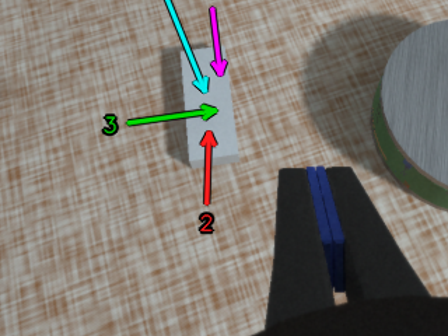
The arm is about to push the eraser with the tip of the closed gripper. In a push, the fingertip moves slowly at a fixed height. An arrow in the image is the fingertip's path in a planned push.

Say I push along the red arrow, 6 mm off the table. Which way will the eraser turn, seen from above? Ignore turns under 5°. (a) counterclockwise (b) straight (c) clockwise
b
